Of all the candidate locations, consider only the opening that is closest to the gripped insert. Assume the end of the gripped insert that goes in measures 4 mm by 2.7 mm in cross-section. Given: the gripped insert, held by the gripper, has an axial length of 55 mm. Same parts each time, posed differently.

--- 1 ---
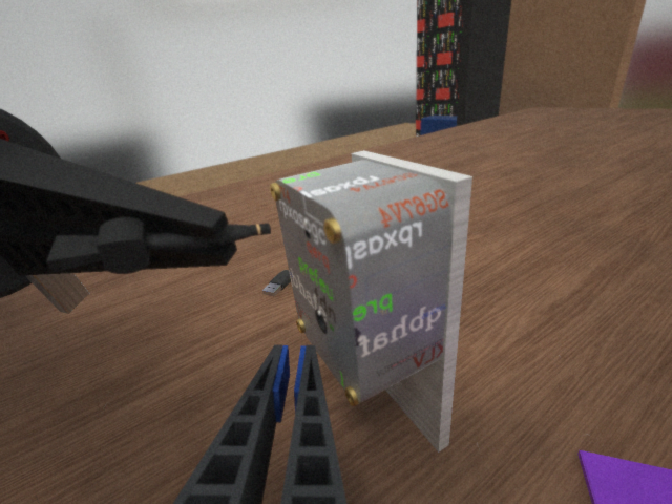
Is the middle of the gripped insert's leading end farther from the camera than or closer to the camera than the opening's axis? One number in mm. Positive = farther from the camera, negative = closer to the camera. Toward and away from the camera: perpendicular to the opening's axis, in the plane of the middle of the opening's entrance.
-6

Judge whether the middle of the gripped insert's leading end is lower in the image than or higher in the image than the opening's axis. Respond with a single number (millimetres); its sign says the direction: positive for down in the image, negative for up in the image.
-5

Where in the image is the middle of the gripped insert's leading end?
(269, 228)

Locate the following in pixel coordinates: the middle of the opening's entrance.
(307, 234)

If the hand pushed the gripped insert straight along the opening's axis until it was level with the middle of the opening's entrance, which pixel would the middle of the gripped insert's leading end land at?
(308, 217)

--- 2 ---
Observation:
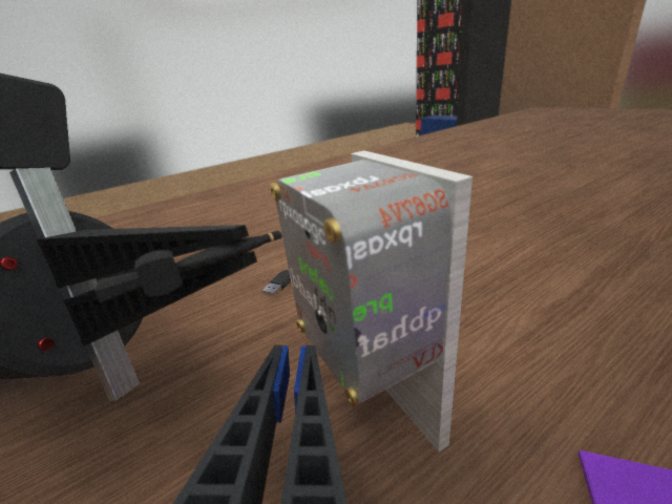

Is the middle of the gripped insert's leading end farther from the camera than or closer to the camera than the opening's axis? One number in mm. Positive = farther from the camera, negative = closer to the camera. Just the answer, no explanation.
+5

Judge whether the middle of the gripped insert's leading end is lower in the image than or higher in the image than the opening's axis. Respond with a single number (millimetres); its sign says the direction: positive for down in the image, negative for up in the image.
-3

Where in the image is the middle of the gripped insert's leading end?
(279, 234)

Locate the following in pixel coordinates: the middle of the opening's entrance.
(307, 234)

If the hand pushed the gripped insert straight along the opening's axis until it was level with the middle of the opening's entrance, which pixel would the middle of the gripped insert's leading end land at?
(300, 228)

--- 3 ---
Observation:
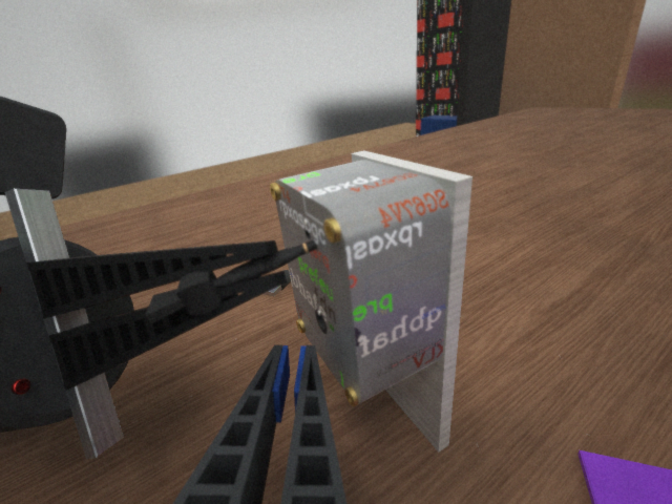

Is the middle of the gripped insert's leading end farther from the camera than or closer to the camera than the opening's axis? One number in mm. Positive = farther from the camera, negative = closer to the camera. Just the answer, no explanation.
-7

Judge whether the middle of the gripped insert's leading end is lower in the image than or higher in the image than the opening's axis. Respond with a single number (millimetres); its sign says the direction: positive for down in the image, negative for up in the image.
+4

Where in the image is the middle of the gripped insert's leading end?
(316, 244)

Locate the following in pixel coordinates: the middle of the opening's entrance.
(307, 234)

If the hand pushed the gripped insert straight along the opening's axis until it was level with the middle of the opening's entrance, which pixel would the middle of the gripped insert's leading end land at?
(318, 243)

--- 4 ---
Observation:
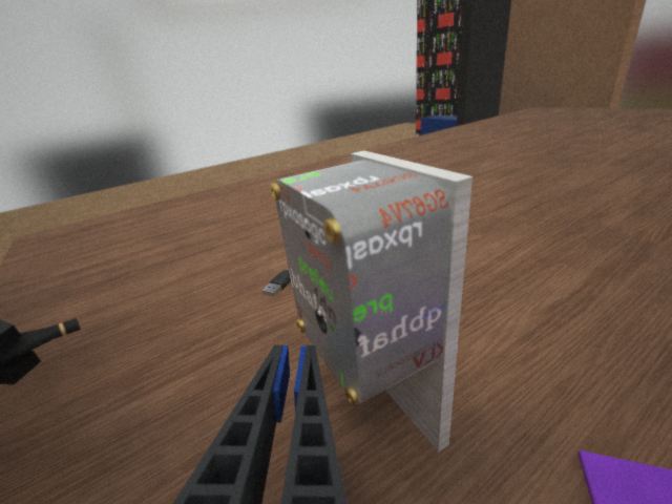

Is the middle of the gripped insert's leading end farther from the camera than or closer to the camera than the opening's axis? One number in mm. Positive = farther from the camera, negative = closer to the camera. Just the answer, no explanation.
+3

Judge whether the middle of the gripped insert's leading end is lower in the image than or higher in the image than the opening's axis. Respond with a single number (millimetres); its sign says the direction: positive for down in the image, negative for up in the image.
+5

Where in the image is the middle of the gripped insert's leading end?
(78, 323)

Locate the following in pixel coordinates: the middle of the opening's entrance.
(307, 234)

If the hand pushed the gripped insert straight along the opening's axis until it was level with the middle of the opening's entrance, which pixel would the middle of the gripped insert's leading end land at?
(309, 248)

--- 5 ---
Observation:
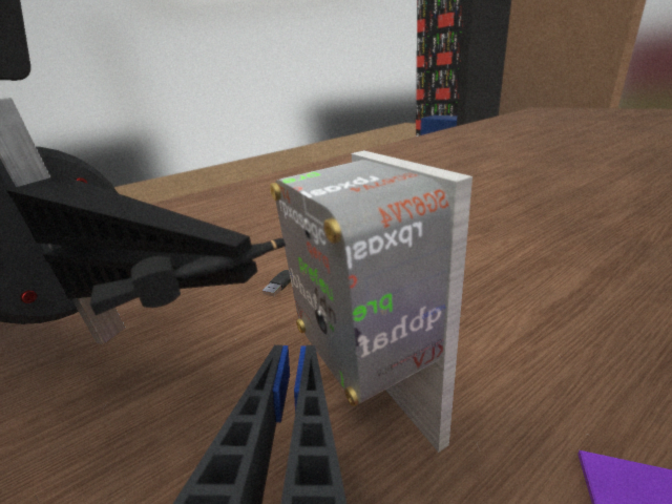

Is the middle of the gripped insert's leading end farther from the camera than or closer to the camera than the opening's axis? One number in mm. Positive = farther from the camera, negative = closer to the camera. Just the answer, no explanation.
0

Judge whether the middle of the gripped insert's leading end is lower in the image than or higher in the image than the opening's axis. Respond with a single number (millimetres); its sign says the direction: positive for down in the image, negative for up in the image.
0

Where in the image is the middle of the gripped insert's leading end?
(283, 242)

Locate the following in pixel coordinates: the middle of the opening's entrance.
(307, 234)

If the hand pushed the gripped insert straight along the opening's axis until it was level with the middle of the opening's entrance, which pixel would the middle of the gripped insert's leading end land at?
(307, 234)
